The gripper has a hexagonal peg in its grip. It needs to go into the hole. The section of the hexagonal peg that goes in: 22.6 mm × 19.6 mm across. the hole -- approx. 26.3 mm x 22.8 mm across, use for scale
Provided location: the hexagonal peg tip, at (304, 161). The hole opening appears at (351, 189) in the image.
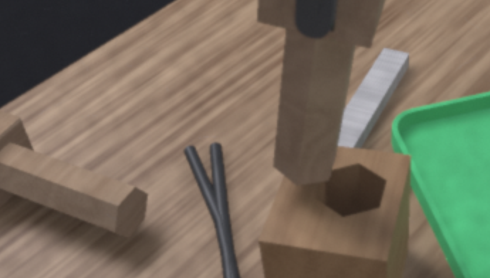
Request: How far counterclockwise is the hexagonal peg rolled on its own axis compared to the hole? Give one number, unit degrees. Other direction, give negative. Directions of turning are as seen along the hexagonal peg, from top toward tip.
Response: 1

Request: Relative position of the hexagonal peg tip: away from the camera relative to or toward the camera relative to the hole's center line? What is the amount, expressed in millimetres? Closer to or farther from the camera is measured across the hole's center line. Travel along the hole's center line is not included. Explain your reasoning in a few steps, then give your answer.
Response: Tip at (304, 161), hole at (351, 189)
Gap along the axis ≈ 9.9 mm
Pushed straight in, it lands at (306, 181)
Its miss has a component of 10.7 px away from the camera
Scale that way ≈ 2.07 px/mm
Offset = 10.7 / 2.07 = 5.2 mm
So: 5.2 mm away

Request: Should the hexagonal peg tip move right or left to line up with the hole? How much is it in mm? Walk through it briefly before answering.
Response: Tip at (304, 161), hole at (351, 189)
Gap along the axis ≈ 9.9 mm
Pushed straight in, it lands at (306, 181)
Its miss has a component of 43.9 px left
Scale that way ≈ 2.86 px/mm
Offset = 43.9 / 2.86 = 15.3 mm
So: 15.3 mm right

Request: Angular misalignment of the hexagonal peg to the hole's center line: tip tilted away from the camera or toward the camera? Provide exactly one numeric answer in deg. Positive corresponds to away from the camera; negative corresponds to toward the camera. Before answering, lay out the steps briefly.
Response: Tip at (304, 161)
50 mm back along its center line: (320, 50)
If it were straight, that would be at (293, 43)
The difference has a component of 6.8 px toward the camera
At about 1.96 px/mm, that's 6.8 / 1.96 = 3.5 mm
Its top leans asin(3.5 / 50) = 4° that way, so its tip points away from the camera
So: 4

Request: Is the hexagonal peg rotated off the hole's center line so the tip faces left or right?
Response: Left

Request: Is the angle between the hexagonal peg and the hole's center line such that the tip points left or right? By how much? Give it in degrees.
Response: 9° left

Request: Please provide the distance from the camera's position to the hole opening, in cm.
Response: 27.1 cm

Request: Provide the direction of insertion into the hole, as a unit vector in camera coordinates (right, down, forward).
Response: [0.05, 0.75, 0.66]

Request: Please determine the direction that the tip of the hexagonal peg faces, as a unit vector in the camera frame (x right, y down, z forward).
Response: [-0.11, 0.70, 0.70]

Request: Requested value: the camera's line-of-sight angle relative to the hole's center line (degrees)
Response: 43
